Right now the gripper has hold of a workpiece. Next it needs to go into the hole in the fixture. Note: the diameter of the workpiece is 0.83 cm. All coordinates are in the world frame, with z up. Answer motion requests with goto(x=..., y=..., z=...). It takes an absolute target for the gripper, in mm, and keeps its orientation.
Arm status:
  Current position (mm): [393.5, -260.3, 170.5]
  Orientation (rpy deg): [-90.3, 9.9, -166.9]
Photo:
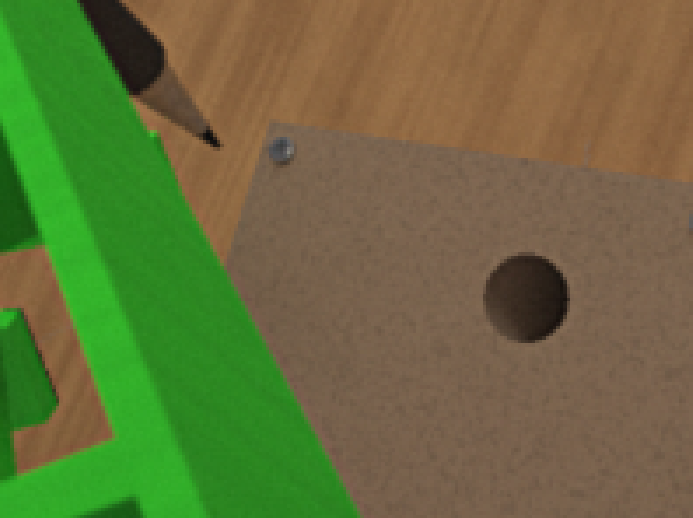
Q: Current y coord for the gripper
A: -260.3 mm

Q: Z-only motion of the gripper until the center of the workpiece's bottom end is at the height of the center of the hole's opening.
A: goto(x=393.5, y=-260.3, z=106.8)

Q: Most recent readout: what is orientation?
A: [-90.3, 9.9, -166.9]

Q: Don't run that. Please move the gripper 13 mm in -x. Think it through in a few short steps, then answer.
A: Now at [393.5, -260.3, 170.5]
Move by [-13.0, 0.0, 0.0]
x: 393.5 - 13.0 = 380.5
y: -260.3 + 0.0 = -260.3
z: 170.5 + 0.0 = 170.5
=> goto(x=380.5, y=-260.3, z=170.5)
